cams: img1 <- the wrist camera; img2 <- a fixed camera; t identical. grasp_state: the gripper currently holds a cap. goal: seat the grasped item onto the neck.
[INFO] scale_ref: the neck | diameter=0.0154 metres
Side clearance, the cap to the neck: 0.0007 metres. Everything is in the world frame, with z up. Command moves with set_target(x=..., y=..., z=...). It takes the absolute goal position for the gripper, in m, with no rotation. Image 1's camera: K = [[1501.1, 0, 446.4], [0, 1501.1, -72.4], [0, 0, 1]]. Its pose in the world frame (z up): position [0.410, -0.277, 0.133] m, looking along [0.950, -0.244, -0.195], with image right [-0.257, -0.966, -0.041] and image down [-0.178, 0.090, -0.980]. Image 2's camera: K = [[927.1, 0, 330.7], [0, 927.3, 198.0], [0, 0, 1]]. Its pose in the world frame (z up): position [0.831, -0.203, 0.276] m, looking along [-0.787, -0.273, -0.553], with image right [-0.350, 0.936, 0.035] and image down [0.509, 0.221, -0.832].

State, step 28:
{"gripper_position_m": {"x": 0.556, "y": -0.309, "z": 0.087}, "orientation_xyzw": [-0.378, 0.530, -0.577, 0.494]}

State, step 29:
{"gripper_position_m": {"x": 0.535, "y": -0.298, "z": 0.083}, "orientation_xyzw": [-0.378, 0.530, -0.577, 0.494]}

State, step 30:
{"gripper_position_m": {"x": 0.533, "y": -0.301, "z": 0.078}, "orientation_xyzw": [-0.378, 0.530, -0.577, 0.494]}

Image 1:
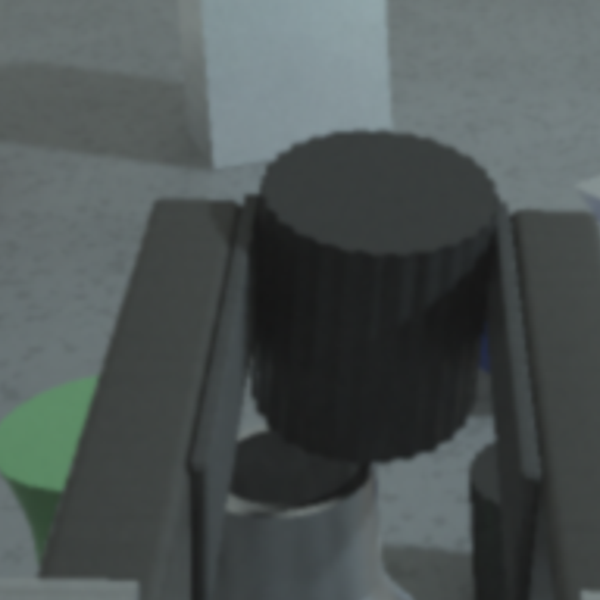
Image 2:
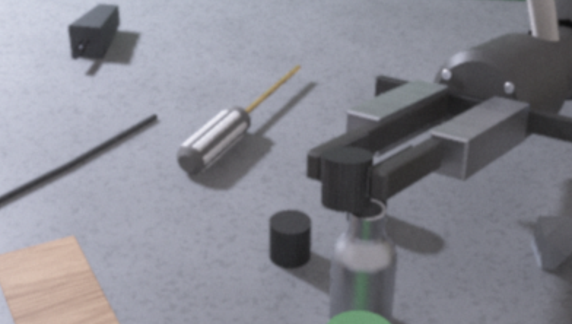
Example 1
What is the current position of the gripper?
{"x": 0.533, "y": -0.301, "z": 0.078}
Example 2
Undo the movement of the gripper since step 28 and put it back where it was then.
set_target(x=0.556, y=-0.309, z=0.087)
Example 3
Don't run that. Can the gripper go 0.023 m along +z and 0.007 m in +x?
set_target(x=0.540, y=-0.301, z=0.101)
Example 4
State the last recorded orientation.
[-0.378, 0.530, -0.577, 0.494]
